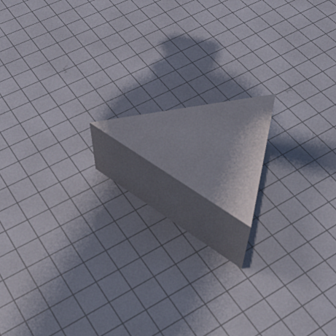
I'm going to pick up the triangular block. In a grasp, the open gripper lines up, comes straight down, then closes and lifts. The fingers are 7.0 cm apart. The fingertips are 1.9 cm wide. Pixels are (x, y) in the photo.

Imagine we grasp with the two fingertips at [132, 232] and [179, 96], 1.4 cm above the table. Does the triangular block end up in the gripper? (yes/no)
yes
